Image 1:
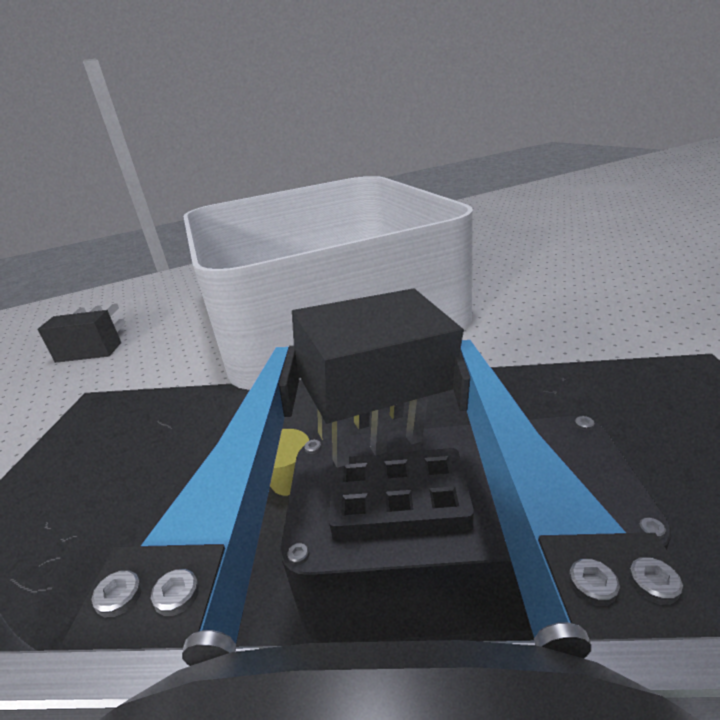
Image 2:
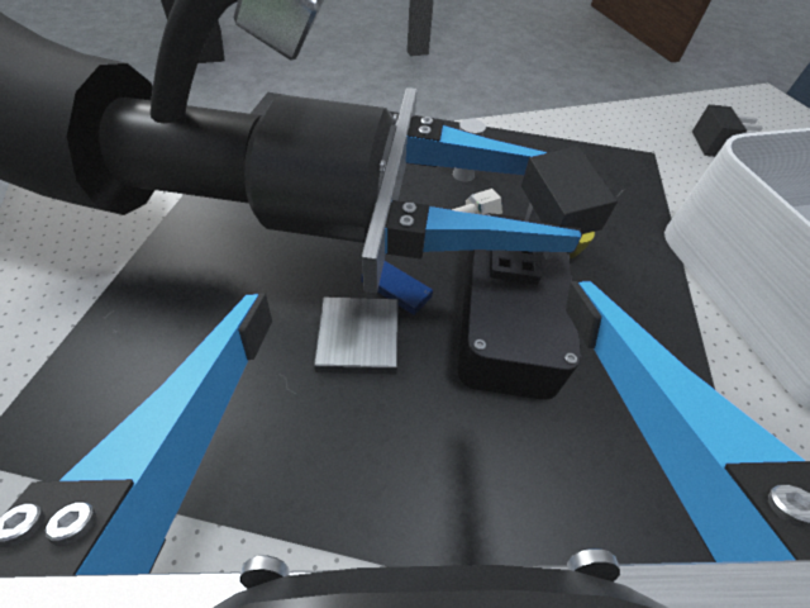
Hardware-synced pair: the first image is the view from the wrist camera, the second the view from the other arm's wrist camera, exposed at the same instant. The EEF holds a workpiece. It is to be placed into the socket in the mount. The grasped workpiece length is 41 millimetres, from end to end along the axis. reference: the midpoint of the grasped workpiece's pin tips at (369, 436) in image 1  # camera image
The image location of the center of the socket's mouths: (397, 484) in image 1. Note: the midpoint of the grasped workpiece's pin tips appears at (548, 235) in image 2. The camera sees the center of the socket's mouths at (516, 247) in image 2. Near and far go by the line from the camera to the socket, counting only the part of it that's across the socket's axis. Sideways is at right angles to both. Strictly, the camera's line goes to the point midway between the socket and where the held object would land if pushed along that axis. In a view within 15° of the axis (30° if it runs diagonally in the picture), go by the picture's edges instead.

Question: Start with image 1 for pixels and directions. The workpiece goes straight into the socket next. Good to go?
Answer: Not yet. Swing the workpiece's top 8° to the left and 4° further from the camera, pivoting on its lower end. Roll it 24° clockwise, as seen from its top. Move the workpiece 6 mm to the right and 16 mm nearer to the camera. Then push it straight in.
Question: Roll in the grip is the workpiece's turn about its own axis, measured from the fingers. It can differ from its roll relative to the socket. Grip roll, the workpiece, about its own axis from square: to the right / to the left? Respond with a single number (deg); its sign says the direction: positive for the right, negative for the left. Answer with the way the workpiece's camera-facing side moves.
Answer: +24
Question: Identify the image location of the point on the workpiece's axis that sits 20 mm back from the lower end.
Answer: (372, 384)
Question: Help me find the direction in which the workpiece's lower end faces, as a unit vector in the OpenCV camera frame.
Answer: [-0.03, 0.83, 0.56]
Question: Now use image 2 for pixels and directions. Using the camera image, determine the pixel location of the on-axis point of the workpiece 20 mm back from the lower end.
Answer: (559, 210)
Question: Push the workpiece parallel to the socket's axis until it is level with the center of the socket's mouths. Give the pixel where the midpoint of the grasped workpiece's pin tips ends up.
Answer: (545, 242)
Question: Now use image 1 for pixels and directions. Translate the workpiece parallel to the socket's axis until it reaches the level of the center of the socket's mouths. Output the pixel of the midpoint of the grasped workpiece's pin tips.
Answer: (371, 448)
